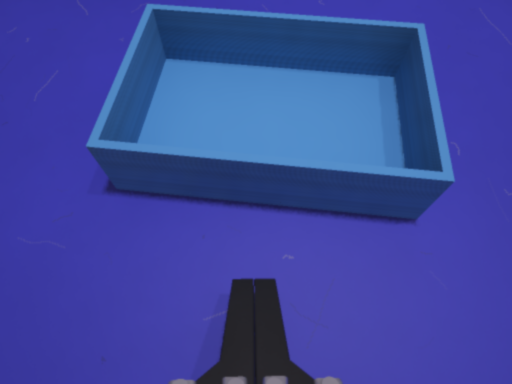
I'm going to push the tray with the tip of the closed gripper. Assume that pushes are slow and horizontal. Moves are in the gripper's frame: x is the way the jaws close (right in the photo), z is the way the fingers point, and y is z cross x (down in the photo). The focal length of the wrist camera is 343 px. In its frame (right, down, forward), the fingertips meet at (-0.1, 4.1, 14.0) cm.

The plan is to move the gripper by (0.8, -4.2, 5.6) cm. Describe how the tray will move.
It slides along with almost no turn.
